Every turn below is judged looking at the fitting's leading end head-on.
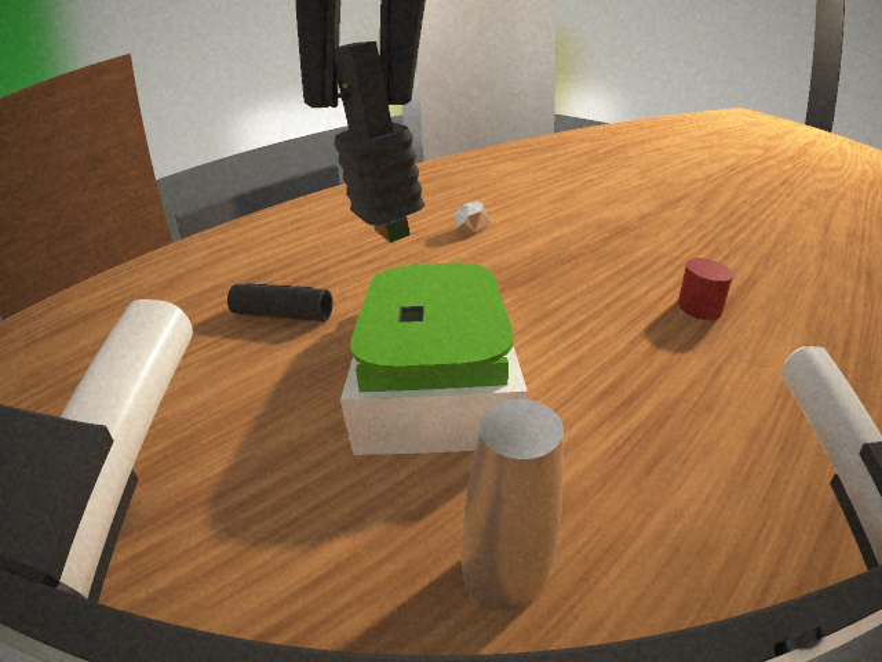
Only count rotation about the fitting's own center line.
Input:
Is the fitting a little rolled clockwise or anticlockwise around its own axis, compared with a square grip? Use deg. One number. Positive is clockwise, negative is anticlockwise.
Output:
30
